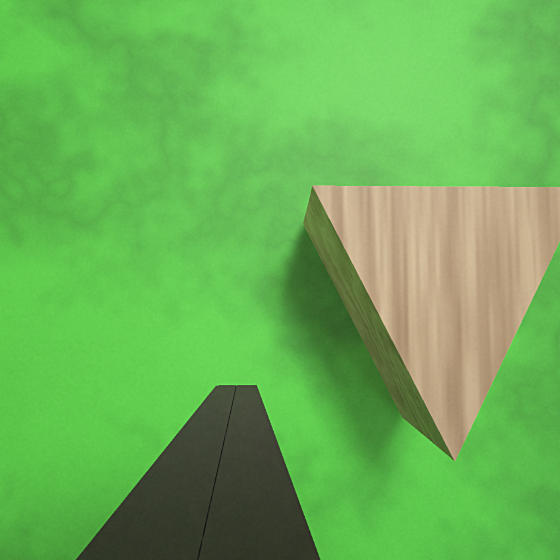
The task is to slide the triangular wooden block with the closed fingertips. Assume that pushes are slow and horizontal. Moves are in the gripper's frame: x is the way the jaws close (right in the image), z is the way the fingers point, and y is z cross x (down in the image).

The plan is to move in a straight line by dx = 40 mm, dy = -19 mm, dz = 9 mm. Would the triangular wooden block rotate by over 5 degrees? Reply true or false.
true

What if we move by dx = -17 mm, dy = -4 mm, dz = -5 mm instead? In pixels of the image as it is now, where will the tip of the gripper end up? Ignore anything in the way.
(158, 395)

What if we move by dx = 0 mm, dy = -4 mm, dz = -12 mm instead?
(231, 412)
